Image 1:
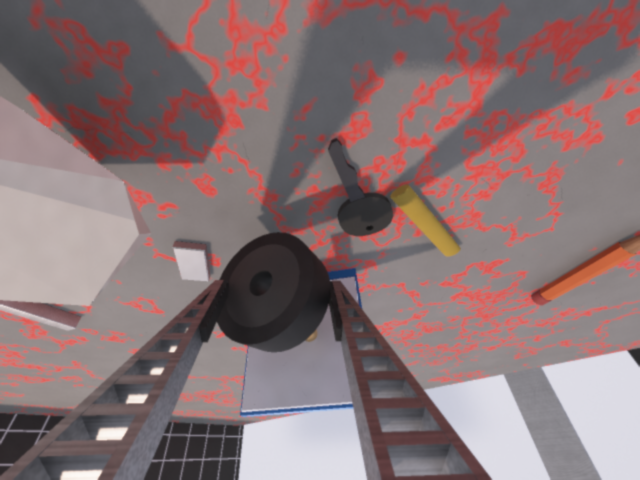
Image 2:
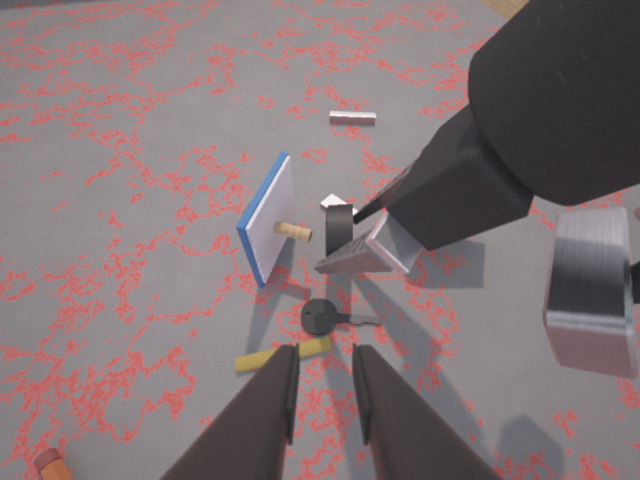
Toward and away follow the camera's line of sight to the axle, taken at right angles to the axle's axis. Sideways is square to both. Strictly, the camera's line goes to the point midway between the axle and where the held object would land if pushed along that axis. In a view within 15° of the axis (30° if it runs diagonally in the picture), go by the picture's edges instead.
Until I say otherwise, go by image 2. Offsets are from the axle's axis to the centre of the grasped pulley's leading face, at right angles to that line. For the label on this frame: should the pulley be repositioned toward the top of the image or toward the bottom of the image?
Bottom
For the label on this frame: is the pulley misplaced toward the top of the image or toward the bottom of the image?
Top
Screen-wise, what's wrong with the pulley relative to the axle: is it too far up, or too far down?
It's too far up on the screen.
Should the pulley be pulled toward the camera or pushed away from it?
pulled
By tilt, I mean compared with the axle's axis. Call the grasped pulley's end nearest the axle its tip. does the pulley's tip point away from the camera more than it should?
no
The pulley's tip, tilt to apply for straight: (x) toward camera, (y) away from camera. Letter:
y
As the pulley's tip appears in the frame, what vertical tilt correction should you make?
Tip tilted up
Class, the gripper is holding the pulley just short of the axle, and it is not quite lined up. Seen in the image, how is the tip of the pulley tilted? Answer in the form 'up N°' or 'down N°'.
down 15°
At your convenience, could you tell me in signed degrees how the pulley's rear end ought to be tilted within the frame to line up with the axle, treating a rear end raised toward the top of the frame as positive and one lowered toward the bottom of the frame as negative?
-15°
